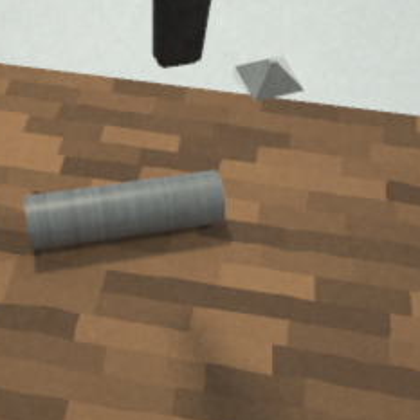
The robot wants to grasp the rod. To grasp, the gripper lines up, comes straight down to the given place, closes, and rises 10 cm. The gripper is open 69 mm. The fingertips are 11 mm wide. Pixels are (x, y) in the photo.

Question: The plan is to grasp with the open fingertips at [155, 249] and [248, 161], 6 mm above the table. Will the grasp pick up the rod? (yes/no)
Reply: no
